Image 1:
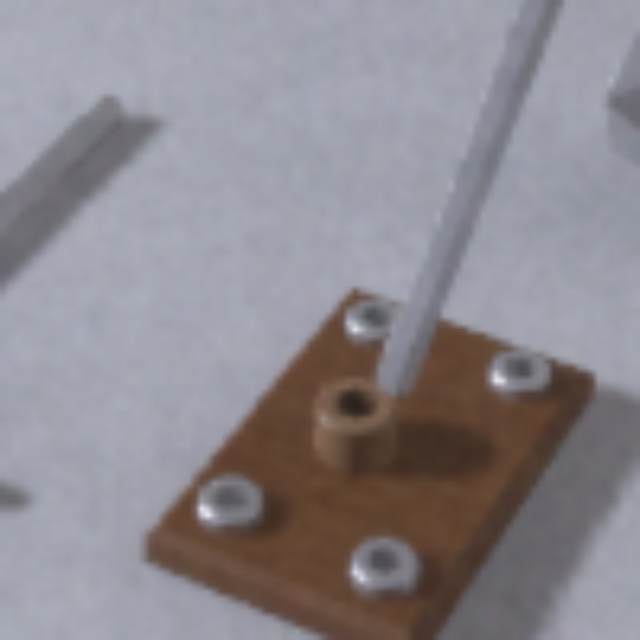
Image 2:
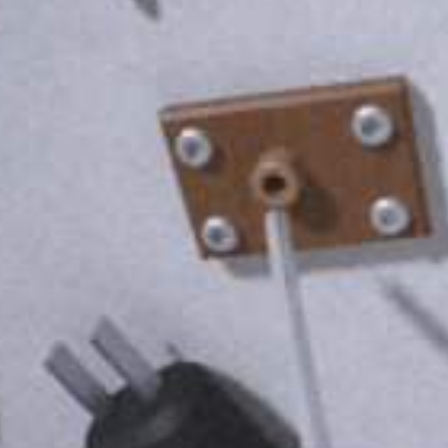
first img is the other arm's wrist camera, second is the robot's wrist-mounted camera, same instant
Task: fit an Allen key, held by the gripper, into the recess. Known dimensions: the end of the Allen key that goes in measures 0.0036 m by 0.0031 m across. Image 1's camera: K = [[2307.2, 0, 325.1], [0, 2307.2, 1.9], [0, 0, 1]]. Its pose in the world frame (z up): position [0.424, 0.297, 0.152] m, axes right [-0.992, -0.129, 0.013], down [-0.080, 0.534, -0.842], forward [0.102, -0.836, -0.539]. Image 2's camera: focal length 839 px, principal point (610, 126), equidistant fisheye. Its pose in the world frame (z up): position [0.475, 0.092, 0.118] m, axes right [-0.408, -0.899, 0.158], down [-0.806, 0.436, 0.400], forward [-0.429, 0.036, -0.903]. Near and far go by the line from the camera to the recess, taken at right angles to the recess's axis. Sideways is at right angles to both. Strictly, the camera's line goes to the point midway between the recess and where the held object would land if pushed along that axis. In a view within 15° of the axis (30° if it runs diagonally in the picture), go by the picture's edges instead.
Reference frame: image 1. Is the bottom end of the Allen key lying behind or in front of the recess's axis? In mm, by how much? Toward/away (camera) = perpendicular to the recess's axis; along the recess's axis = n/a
1.4 mm in front

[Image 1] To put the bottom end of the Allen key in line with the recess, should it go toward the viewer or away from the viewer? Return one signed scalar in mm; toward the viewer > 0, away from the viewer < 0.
-1.4

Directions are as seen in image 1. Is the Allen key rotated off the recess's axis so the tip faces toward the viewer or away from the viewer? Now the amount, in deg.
8° toward

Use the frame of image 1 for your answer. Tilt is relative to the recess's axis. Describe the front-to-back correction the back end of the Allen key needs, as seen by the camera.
Leaning toward the camera

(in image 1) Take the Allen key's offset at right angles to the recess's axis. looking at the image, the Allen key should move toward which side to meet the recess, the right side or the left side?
the left side

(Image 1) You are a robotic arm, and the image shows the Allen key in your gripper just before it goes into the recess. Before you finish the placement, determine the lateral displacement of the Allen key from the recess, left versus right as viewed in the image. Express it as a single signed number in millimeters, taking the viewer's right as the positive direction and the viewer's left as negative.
+3.1 mm

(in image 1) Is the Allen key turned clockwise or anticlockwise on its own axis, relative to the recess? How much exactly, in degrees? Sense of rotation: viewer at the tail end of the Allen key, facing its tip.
Hard to tell from this view: somewhere between 21° clockwise and 13° anticlockwise. I'd look again from closer, or from another side.

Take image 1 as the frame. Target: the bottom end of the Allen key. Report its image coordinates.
(391, 385)

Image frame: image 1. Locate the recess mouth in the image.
(356, 403)

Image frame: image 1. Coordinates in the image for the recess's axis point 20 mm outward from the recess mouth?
(361, 226)

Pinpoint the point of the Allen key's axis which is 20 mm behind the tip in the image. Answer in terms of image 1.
(464, 198)

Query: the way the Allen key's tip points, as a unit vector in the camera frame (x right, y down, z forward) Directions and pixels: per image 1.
[-0.30, 0.86, 0.42]

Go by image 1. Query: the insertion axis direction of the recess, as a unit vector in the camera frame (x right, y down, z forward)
[-0.01, 0.84, 0.54]

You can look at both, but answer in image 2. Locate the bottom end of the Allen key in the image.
(276, 218)

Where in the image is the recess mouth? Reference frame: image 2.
(274, 186)

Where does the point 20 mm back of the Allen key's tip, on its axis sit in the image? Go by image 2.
(291, 316)

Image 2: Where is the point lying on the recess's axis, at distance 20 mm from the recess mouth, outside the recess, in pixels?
(244, 260)

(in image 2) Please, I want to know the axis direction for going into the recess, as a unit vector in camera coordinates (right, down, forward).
[-0.16, -0.40, 0.90]

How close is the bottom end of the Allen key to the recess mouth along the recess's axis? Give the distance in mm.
3.5 mm

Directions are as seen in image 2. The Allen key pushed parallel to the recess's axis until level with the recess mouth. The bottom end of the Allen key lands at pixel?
(280, 206)

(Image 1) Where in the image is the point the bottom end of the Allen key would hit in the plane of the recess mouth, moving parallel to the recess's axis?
(390, 415)

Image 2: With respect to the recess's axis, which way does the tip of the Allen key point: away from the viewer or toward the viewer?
Toward
